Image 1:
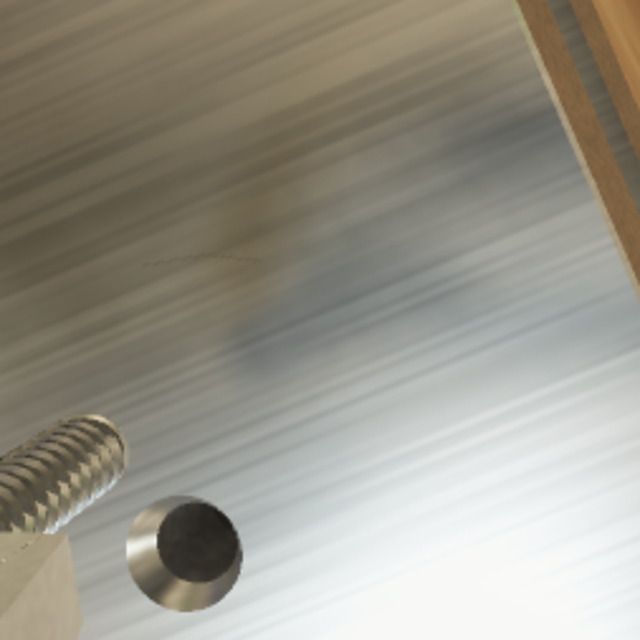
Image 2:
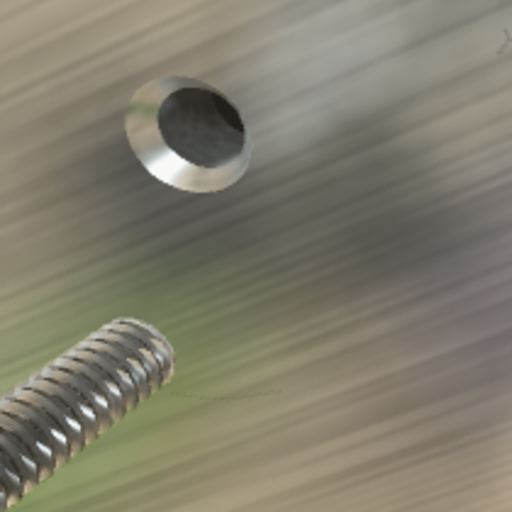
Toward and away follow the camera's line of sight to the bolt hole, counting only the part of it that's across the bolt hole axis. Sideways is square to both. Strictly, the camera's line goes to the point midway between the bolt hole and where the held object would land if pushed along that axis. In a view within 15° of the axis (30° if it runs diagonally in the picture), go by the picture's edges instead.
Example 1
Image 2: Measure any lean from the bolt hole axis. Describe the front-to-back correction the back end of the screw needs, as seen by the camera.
Leaning toward the camera
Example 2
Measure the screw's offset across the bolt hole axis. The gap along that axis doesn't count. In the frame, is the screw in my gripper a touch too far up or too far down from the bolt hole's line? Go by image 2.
down
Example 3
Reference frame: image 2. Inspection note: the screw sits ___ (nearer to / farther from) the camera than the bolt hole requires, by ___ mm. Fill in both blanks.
Farther from, 7.2 mm
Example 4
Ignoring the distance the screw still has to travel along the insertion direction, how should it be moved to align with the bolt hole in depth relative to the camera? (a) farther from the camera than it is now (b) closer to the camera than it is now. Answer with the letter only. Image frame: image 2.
b
